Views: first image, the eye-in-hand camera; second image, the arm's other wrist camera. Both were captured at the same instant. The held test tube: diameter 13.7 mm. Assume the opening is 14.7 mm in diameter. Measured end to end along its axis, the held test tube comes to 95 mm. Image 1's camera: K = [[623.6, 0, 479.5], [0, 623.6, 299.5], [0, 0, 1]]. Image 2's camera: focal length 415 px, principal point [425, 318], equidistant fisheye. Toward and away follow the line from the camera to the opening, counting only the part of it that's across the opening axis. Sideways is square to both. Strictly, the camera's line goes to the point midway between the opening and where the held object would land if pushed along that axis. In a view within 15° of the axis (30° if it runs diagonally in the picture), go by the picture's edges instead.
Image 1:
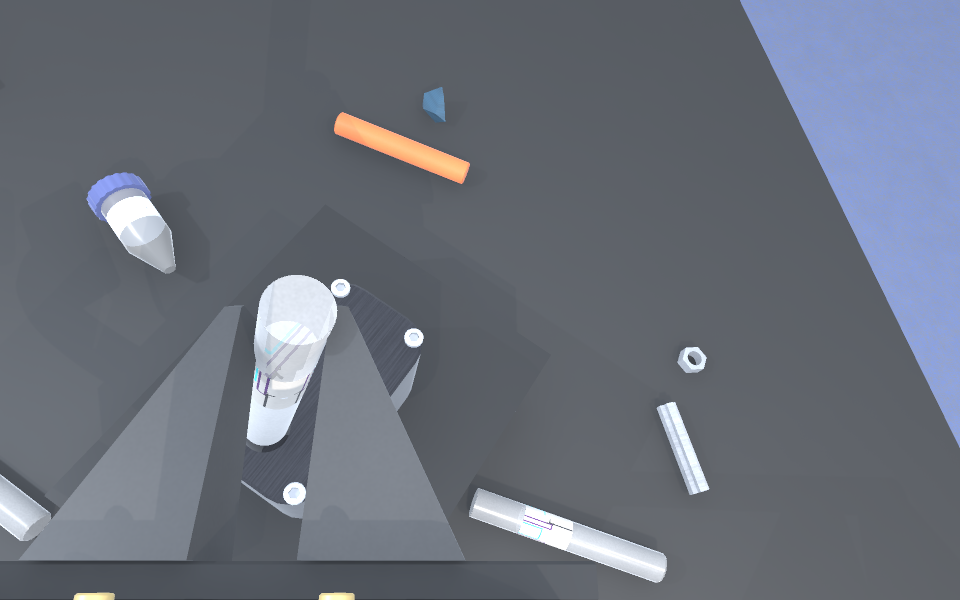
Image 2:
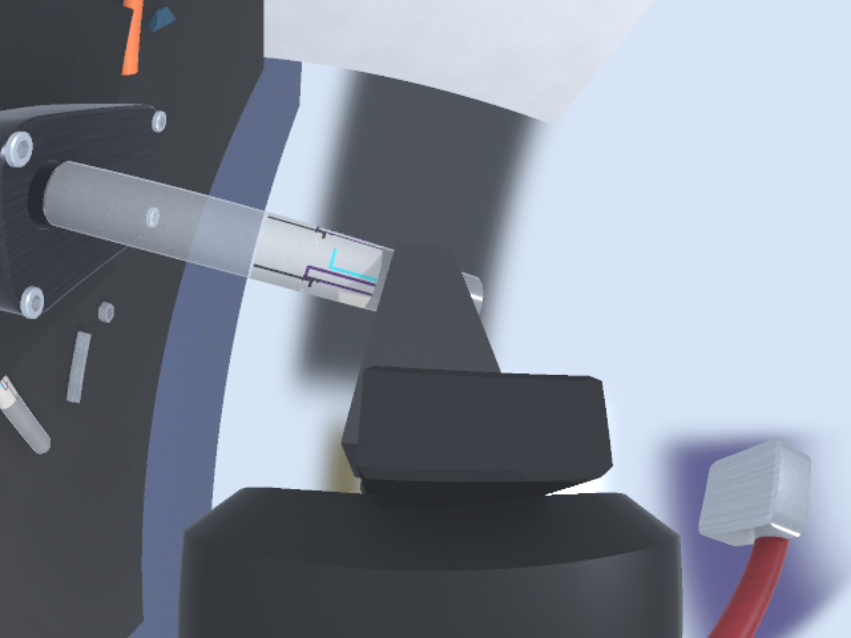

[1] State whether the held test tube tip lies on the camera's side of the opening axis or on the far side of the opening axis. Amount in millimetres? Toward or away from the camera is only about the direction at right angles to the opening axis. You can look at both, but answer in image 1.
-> Far side, 0.7 mm

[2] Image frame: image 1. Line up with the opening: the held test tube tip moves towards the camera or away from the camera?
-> Towards

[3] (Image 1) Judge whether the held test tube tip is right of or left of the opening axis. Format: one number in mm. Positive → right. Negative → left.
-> 0.6

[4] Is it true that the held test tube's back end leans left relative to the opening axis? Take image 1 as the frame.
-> No

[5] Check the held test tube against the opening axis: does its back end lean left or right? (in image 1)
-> Right
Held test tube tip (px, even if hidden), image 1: [265, 424]
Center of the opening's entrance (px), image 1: [266, 428]
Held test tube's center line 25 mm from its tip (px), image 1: [271, 404]
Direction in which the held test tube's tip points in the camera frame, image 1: [-0.36, 0.39, 0.85]
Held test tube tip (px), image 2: [58, 192]
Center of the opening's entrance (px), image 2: [49, 195]
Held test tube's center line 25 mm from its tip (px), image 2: [156, 217]
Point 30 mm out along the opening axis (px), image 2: [163, 206]
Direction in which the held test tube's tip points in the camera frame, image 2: [-0.89, -0.24, -0.39]
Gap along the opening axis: 2.3 mm
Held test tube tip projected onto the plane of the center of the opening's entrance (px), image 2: [51, 192]
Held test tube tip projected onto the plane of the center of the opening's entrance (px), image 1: [266, 425]
